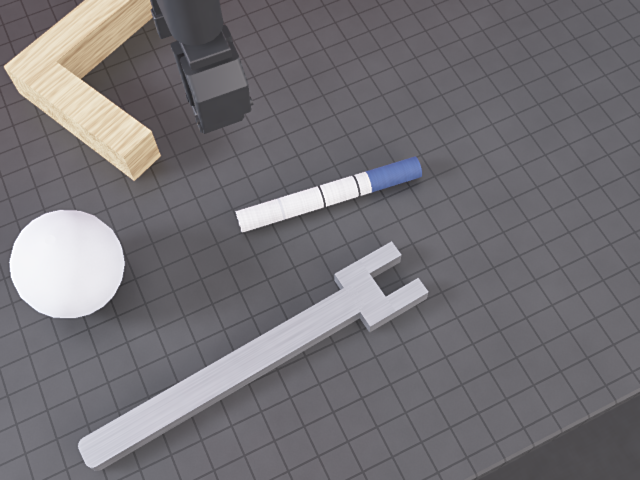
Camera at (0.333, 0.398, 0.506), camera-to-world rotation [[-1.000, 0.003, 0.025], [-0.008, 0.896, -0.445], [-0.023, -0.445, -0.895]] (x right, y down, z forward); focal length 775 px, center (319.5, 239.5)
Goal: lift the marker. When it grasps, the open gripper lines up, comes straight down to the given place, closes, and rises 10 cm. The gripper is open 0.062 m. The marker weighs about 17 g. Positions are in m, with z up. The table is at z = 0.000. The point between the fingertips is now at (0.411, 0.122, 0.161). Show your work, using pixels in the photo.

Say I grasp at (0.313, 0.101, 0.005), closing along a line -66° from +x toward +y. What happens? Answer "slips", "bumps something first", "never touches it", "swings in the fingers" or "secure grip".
Open fingertips: (348, 150) and (383, 215)
Their height above the table: 0.005 m
Way in: clear.
The fingers overlap it by 0.011 m from their tips.
Width at the pads: 0.016 m
Once gripped, the pads press on it head-on.
Weight: about 17 g
Center of mass: (330, 193), 0.029 m horizontally from the middle of where it's gripped
The pads can hold that.
Answer: secure grip
